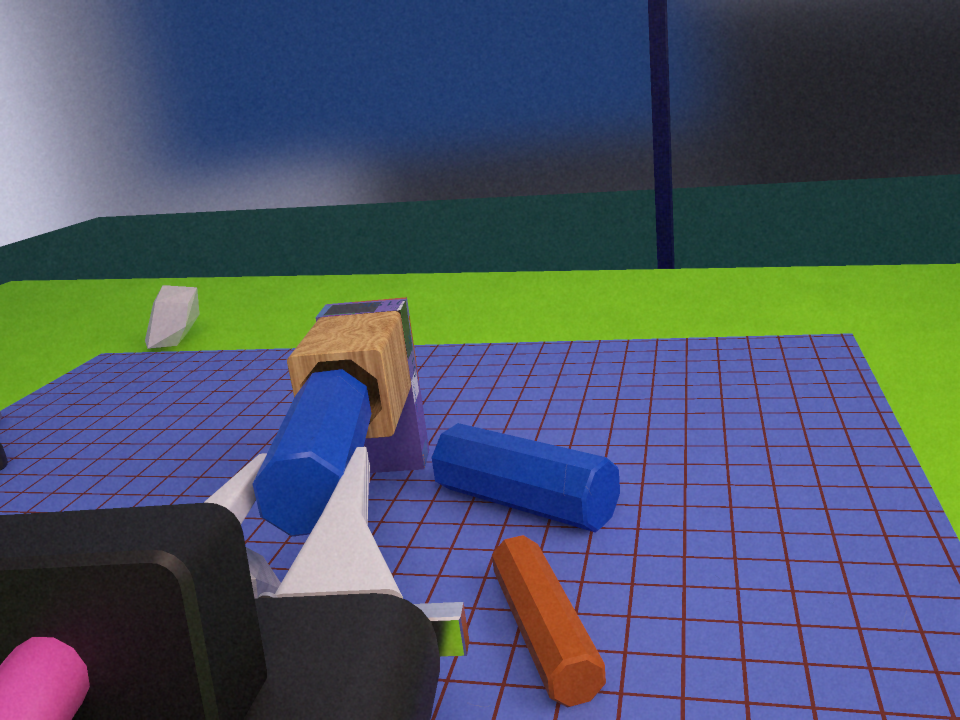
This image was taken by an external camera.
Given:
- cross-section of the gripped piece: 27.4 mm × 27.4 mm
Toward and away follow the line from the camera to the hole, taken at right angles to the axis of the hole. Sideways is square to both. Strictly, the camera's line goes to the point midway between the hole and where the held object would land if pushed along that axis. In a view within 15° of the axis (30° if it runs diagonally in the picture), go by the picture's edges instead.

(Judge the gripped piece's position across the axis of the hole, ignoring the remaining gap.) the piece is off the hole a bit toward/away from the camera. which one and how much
away, 2.0 mm

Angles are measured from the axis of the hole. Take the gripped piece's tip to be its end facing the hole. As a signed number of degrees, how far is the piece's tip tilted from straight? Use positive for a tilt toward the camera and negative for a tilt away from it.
-4.9°

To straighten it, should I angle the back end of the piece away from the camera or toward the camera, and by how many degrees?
Away from the camera, 4.9 degrees

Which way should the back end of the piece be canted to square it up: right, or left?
It should be canted left.

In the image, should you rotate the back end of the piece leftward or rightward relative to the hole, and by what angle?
Leftward, 3.6°

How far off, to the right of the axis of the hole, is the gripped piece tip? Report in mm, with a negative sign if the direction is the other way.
-1.2

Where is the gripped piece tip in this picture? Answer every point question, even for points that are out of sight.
(334, 403)

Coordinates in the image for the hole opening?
(341, 397)

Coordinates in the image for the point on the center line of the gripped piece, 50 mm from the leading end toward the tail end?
(314, 458)

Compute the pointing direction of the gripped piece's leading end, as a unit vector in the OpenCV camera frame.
[-0.04, -0.32, 0.95]

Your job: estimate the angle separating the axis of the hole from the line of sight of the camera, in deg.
26.8°

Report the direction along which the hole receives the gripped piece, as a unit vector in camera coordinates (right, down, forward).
[0.06, -0.36, 0.93]

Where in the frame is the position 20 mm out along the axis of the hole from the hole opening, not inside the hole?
(329, 418)

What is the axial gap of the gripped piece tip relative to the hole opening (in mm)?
3.5 mm

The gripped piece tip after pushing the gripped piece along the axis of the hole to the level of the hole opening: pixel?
(336, 399)
